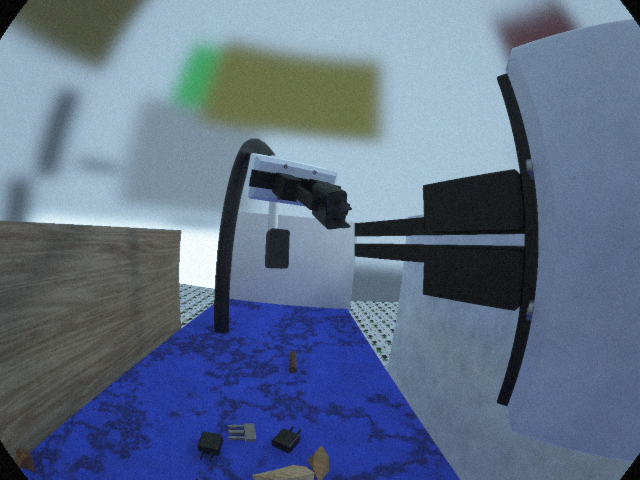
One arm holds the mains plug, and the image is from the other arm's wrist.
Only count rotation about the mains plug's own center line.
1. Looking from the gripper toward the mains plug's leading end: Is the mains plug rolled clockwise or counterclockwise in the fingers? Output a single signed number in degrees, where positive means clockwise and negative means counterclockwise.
+14

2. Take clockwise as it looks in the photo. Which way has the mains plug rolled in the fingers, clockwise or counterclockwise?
Counterclockwise

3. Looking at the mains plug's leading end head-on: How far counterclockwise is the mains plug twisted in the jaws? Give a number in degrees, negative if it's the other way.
+14
